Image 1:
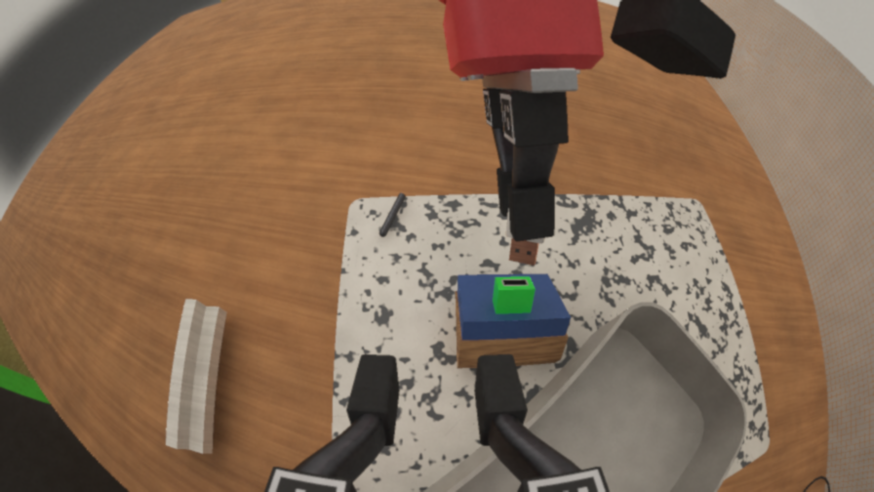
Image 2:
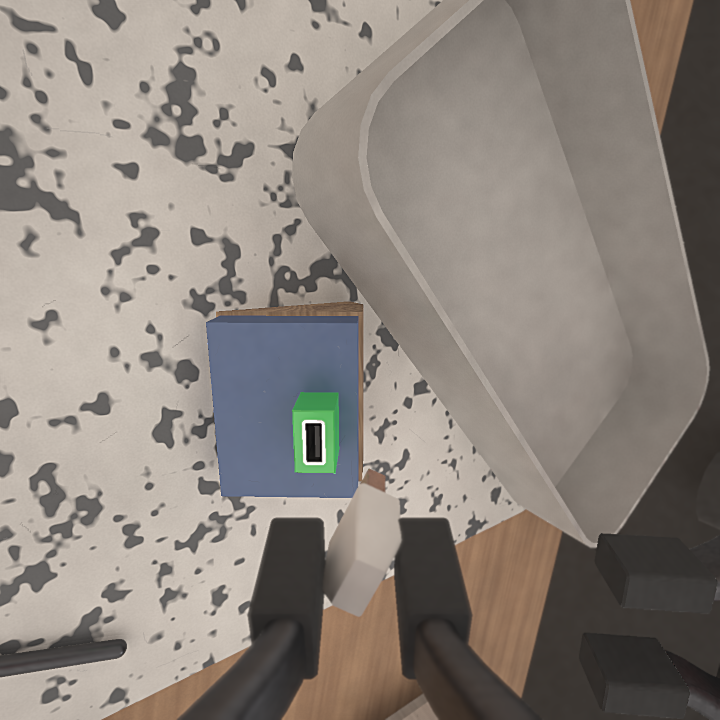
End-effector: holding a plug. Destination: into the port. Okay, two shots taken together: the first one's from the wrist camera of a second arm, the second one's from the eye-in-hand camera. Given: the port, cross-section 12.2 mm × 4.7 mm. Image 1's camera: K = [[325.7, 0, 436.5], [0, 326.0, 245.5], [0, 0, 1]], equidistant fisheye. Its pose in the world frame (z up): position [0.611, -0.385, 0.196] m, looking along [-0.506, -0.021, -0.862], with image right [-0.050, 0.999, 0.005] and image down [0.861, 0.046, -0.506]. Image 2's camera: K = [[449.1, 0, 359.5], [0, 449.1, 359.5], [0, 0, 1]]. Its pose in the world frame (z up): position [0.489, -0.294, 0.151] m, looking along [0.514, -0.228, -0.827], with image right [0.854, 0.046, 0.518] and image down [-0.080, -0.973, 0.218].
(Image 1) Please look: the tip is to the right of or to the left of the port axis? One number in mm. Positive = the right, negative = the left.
2.1
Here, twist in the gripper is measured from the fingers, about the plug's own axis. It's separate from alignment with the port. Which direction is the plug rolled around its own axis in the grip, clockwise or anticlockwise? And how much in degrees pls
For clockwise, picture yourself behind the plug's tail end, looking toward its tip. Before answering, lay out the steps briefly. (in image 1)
Across its tip, its midline runs from (509, 258) to (535, 264)
Square in the fingers, that would run from (509, 261) to (534, 261)
So it's rolled about 25° clockwise
Final answer: 25 degrees clockwise
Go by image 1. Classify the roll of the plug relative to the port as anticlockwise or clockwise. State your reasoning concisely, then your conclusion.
Across its tip, its midline runs from (509, 258) to (535, 264)
Matched to the port, that would run from (509, 261) to (534, 261)
So it's rolled about 25° clockwise
Final answer: clockwise
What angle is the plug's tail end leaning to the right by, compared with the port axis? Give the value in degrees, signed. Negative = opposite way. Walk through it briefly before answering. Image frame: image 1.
Tip at (522, 261)
10 mm back along its center line: (525, 240)
If it were straight, that would be at (525, 241)
The difference has a component of 0.2 px to the right
At about 2.27 px/mm, that's 0.2 / 2.27 = 0.1 mm
Its tail end leans asin(0.1 / 10) = 1° that way, so its tip points to the left
Final answer: 1
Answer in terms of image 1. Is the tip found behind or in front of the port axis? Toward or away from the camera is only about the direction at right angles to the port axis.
in front
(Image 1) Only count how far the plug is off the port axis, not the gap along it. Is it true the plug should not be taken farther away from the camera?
No
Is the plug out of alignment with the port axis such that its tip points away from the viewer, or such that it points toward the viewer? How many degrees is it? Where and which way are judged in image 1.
2 degrees toward
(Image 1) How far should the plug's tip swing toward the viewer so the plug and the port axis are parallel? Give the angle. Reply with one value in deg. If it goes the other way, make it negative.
-2
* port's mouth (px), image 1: (515, 282)
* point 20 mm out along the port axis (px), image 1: (519, 248)
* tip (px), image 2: (366, 492)
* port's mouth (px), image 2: (314, 442)
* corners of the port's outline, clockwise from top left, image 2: (305, 422), (321, 422), (322, 462), (306, 462)
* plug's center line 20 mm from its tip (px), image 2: (361, 545)
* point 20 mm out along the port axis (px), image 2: (303, 478)
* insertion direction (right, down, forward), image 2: [0.03, -0.25, 0.97]
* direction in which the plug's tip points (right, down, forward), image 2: [0.06, -0.24, 0.97]
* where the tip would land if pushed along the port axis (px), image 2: (367, 451)
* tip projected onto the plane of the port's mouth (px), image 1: (516, 299)
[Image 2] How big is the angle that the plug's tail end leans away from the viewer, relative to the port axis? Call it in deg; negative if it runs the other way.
-1
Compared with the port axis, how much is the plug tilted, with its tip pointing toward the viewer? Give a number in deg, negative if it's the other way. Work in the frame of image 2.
-1
